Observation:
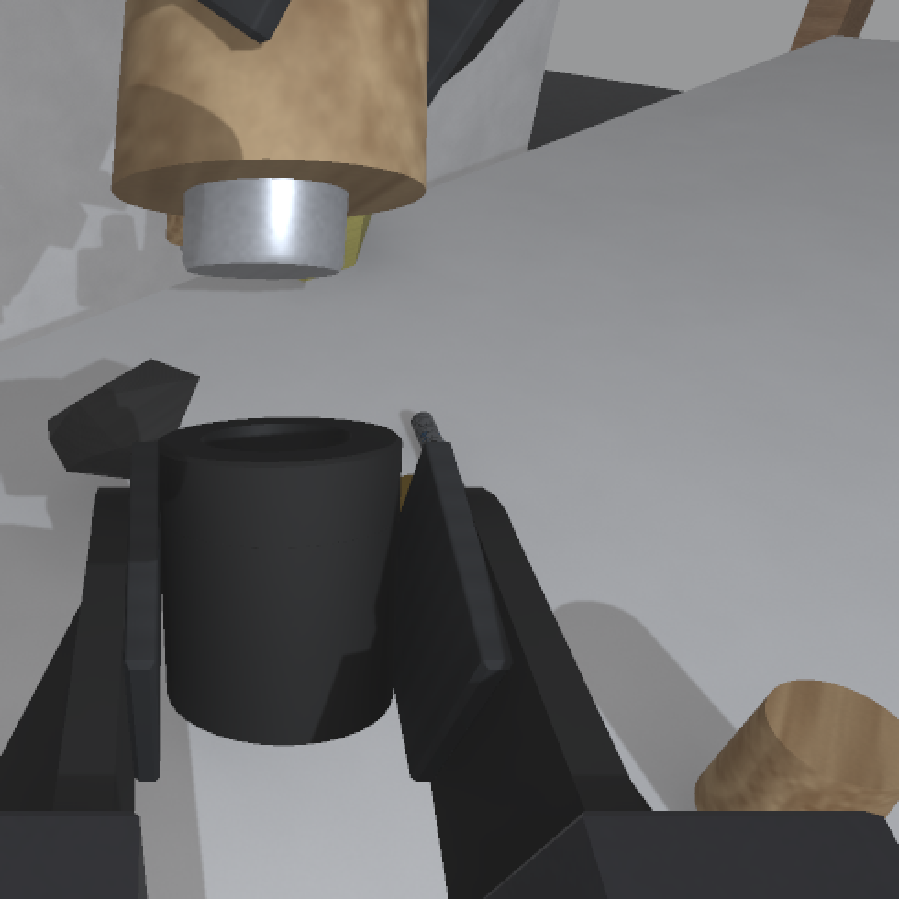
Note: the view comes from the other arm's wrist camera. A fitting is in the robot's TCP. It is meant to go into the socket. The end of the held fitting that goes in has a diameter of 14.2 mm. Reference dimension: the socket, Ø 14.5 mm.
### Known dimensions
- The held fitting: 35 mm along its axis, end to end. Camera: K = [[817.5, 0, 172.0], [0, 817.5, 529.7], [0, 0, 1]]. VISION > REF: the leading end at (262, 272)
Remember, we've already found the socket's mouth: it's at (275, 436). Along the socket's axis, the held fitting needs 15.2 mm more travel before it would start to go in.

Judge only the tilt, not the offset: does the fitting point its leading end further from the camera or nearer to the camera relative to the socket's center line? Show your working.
If it were straight, the fitting would be seen about 90° from end-on
It's seen about 96° from end-on
Its rear end leans 96 - 90 = 6° further from the camera, so its leading end points nearer to the camera
Answer: Nearer
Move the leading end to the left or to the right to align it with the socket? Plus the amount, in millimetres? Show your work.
Leading end at (262, 272), socket at (275, 436)
Gap along the axis ≈ 15.2 mm
Pushed straight in, it lands at (264, 440)
Its miss has a component of 11.5 px to the left
Scale that way ≈ 10.54 px/mm
Offset = 11.5 / 10.54 = 1.1 mm
Answer: Right, 1.1 mm
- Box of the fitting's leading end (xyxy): [186, 263, 338, 279]
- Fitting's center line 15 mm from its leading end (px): (270, 88)
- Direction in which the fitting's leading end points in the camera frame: [-0.02, 0.98, 0.21]
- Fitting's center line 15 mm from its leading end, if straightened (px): (259, 84)
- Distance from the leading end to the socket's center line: 2.3 mm
